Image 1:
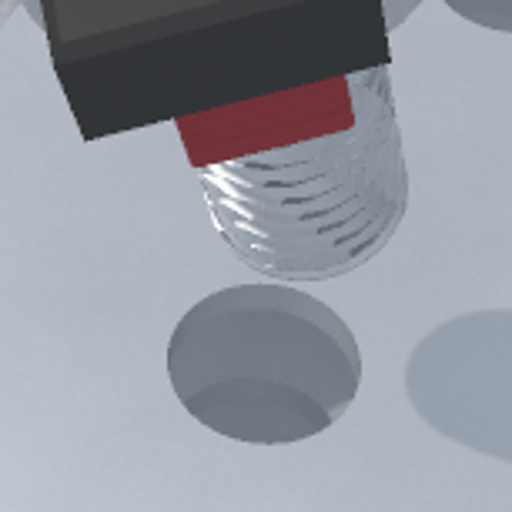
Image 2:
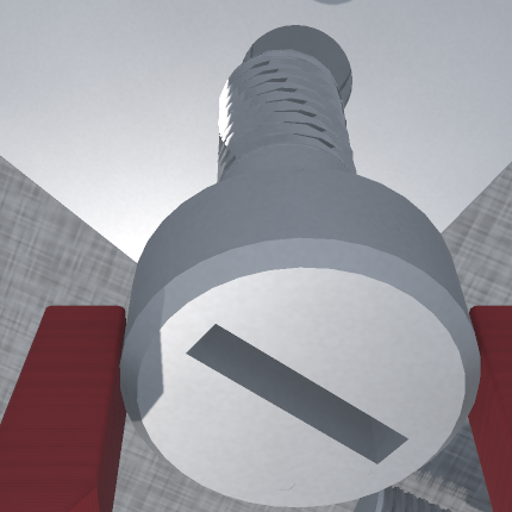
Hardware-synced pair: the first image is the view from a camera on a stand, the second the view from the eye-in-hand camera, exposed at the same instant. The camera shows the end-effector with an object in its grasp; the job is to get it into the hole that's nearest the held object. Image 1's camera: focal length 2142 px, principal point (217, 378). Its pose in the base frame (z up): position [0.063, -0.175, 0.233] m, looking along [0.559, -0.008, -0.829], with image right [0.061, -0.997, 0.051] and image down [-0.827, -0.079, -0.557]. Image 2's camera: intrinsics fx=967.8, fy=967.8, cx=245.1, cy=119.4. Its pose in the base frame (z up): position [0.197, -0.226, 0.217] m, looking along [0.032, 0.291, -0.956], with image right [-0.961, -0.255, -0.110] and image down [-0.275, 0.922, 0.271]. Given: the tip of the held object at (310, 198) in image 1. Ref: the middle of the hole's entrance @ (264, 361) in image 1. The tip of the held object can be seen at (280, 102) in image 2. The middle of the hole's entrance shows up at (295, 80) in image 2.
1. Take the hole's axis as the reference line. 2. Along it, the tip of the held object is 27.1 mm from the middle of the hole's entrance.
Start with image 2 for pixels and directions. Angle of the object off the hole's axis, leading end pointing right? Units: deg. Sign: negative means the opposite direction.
-6

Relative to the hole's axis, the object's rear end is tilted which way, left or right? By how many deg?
6° right

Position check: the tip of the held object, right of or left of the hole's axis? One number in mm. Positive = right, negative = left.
-1

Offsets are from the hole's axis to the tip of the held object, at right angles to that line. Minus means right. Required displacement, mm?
-1 mm

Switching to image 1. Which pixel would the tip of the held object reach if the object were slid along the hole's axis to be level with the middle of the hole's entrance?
(288, 352)

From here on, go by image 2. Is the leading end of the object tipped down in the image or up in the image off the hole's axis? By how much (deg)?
14° up

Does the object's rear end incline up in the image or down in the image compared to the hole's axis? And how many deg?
14° down

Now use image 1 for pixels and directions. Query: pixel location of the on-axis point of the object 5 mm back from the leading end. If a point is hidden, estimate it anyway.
(303, 172)

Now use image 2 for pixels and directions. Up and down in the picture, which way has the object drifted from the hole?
Up

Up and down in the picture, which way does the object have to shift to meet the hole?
Down

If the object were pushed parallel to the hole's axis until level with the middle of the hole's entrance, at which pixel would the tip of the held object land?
(291, 65)

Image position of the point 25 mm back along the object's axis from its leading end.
(286, 188)

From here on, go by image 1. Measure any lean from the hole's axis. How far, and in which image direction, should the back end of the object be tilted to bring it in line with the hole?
11° to the right
